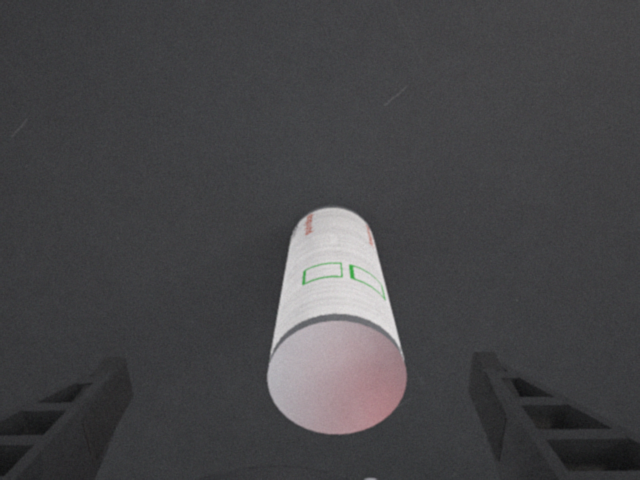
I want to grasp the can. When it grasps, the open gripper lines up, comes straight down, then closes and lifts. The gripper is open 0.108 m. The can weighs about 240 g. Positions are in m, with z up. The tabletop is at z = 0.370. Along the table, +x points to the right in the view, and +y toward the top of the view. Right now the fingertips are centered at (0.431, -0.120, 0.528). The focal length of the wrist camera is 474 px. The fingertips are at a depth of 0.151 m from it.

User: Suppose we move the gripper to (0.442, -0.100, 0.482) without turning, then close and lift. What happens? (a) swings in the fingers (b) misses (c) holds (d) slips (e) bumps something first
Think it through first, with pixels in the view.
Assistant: Open fingertips: (192, 259) and (469, 254)
Their height above the table: 0.112 m
Way in: clear.
Between the pads: nothing. They close 0.009 m to the side of it.
Answer: b

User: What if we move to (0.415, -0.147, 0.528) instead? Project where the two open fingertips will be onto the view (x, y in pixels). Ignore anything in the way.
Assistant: (94, 441) and (411, 438)

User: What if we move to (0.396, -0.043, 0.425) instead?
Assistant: (113, 94) and (347, 89)
